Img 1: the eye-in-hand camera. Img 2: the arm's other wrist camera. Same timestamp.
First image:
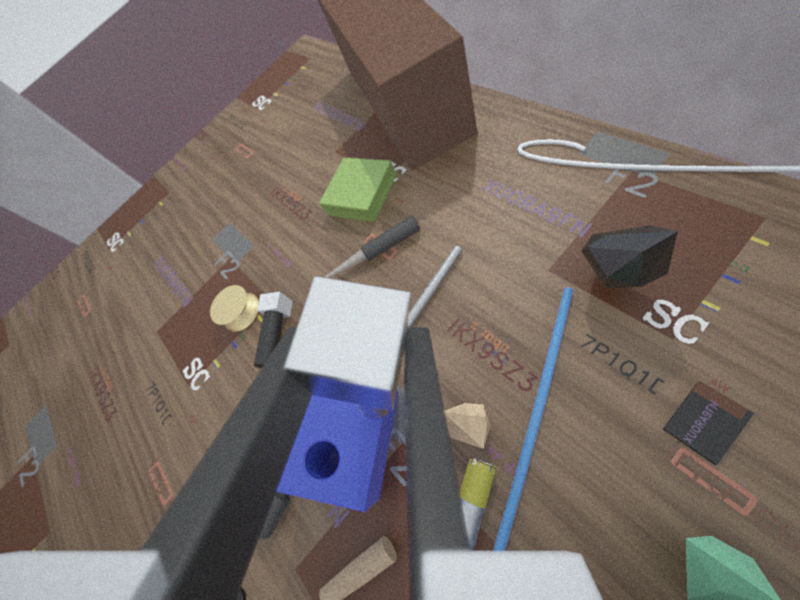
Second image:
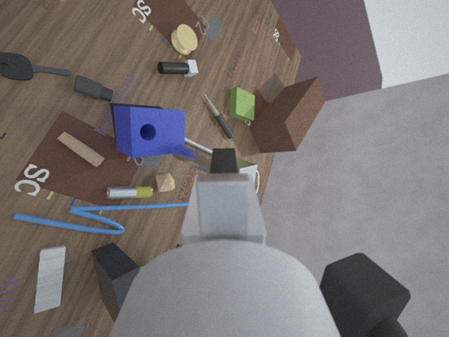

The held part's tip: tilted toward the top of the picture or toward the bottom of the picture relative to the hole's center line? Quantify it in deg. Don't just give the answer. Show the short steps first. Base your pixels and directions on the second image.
Tip at (178, 151)
50 mm back along its center line: (206, 163)
If it were straight, that would be at (205, 160)
The difference has a component of 2.7 px toward the bottom of the picture
At about 1.0 px/mm, that's 2.7 / 1.0 = 2.7 mm
Its back end leans asin(2.7 / 50) = 3° that way, so its tip points toward the top of the picture
Final answer: Up, 3°

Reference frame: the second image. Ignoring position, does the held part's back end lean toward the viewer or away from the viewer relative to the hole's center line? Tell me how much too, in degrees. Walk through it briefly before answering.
Tip at (178, 151)
50 mm back along its center line: (206, 163)
If it were straight, that would be at (205, 160)
The difference has a component of 2.8 px away from the viewer
At about 0.76 px/mm, that's 2.8 / 0.76 = 3.7 mm
Its back end leans asin(3.7 / 50) = 4° that way, so its tip points toward the viewer
Final answer: Away, 4°

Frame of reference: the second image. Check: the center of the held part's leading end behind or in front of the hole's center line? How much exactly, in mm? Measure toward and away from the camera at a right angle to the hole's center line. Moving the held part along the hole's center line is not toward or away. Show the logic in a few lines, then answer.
The second image: tip at (178, 151), hole at (148, 132)
The first image: tip at (374, 401), hole at (321, 459)
Let g be the gap along the axis, d the offset away from the second image's camera, and s the offset downward in the second image
s ≈ 10.8 mm
In the second image it looks 35.6 mm out along the axis: 0.41 g + 0.91 d - 0.05 s = 35.6
In the first image it looks -24.9 mm out along the axis: 0.27 g - 0.51 d - 0.82 s = -24.9
Solving: g = 8.4 mm, d = 35.9 mm
Final answer: Behind, 35.9 mm

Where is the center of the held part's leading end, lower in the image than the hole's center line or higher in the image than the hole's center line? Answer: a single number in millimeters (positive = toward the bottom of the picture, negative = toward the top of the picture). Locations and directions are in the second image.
+10.8
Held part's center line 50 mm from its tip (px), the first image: (366, 377)
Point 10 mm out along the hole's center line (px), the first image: (315, 460)
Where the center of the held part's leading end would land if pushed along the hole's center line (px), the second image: (174, 150)
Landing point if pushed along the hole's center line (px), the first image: (377, 403)
